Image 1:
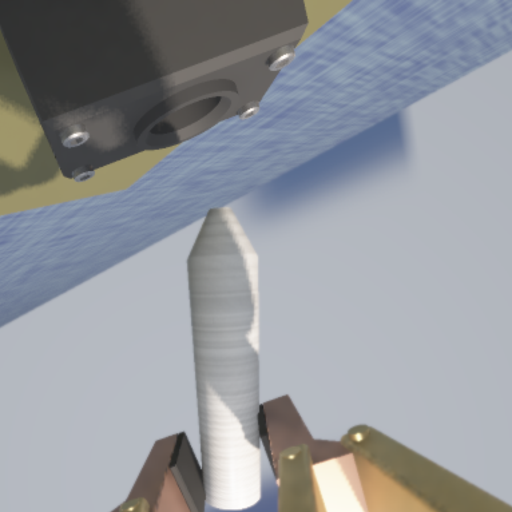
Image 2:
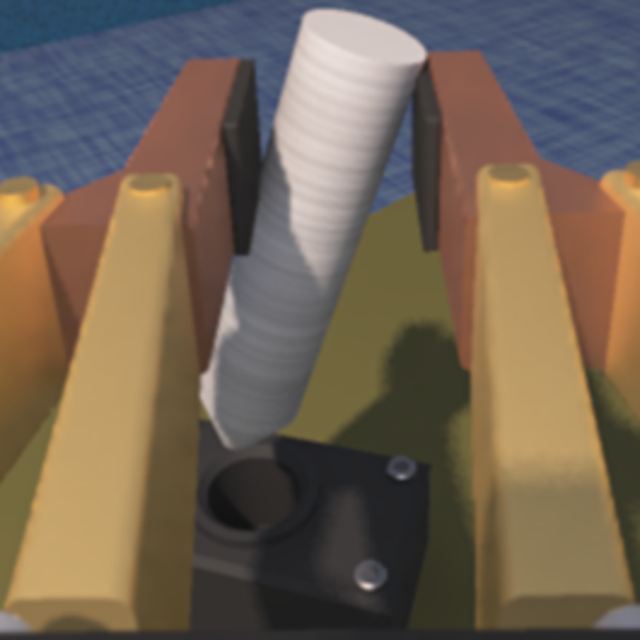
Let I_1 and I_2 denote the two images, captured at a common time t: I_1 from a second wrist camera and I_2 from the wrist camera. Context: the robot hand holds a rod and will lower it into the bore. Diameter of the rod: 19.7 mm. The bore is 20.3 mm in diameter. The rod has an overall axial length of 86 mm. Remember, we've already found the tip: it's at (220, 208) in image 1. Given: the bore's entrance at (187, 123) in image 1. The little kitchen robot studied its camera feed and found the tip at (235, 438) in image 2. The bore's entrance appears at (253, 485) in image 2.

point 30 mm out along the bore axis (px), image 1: (227, 243)
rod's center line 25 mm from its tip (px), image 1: (224, 309)
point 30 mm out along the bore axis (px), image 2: (242, 379)
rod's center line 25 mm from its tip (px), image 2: (266, 341)
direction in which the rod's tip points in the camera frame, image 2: [-0.27, 0.85, 0.46]
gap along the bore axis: 22 mm
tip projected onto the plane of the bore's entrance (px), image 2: (244, 516)
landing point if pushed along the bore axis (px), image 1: (188, 111)
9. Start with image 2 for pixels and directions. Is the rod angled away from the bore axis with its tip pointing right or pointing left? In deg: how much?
18° left
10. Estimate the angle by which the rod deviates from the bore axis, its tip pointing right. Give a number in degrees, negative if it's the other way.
-18
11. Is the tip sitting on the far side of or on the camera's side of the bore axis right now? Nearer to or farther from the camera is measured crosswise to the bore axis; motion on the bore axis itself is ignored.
camera's side
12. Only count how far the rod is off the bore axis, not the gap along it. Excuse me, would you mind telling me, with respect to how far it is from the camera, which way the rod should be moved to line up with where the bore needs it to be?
Farther from the camera
